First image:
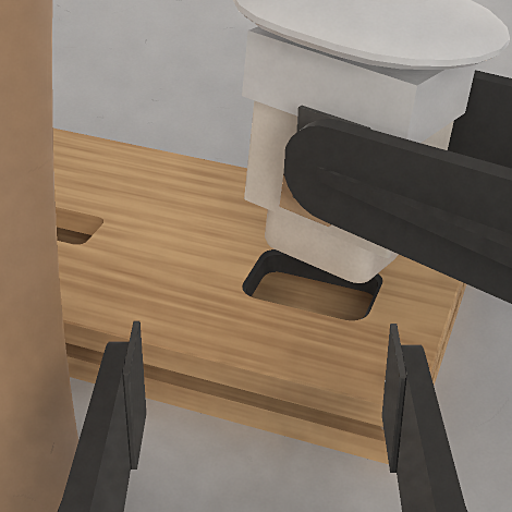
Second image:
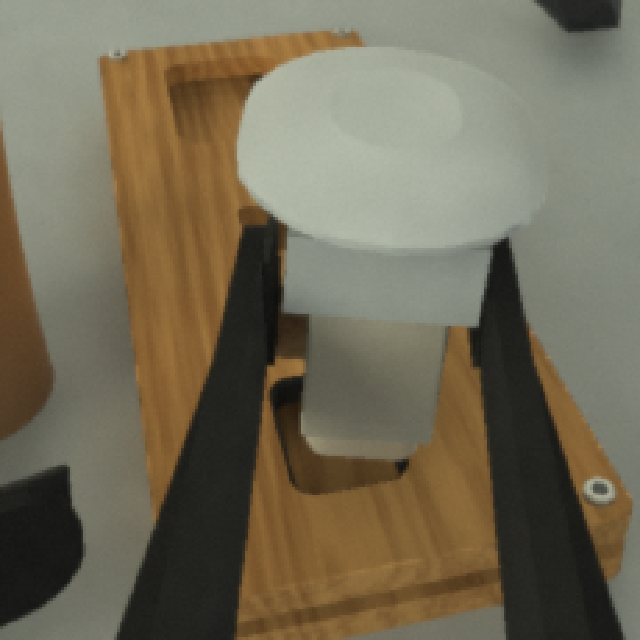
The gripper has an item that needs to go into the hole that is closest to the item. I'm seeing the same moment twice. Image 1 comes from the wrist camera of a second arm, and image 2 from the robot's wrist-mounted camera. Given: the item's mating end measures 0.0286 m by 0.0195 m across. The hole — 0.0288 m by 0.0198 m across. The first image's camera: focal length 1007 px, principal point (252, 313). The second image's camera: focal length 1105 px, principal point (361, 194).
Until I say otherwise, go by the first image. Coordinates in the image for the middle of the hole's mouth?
(313, 283)
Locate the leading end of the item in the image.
(330, 249)
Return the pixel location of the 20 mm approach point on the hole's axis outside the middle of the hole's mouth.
(319, 211)
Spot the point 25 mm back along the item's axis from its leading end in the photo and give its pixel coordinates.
(346, 152)
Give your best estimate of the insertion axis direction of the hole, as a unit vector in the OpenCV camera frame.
[-0.03, 0.79, 0.61]
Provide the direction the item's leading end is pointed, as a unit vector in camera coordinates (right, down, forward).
[-0.10, 0.82, 0.56]
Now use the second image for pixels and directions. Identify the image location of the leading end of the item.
(362, 401)
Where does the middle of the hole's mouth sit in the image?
(335, 426)
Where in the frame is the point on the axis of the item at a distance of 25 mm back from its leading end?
(374, 295)
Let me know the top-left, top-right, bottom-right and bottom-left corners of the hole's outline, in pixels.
(269, 383), (368, 367), (408, 473), (299, 494)
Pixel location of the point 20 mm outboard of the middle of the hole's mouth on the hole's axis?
(334, 344)
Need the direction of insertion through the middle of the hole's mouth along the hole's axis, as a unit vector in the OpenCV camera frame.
[0.00, 0.84, 0.55]
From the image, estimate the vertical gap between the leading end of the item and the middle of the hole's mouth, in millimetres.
8
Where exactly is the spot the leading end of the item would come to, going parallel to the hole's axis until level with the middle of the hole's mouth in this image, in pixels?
(362, 431)
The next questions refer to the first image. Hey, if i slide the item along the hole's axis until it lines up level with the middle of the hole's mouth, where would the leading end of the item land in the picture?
(328, 275)
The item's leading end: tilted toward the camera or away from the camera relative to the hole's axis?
toward
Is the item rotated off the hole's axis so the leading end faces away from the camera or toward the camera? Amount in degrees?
3 deg toward
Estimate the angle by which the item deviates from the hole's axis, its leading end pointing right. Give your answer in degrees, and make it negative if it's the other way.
-3
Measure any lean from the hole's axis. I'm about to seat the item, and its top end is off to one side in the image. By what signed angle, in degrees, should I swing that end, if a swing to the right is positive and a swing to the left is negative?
-3°
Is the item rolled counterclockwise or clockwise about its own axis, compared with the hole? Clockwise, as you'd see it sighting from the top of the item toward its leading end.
clockwise
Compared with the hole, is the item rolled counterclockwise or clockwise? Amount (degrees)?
15 deg clockwise
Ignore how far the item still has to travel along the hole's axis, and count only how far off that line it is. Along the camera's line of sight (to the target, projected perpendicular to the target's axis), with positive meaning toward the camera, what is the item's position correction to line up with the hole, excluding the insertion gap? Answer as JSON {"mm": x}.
{"mm": 4}
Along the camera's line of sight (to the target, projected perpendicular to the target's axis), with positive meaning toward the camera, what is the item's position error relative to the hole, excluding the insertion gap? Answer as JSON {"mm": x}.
{"mm": -4}
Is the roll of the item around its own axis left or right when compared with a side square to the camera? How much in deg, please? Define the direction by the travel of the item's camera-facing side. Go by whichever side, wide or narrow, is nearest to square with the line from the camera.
26 deg left
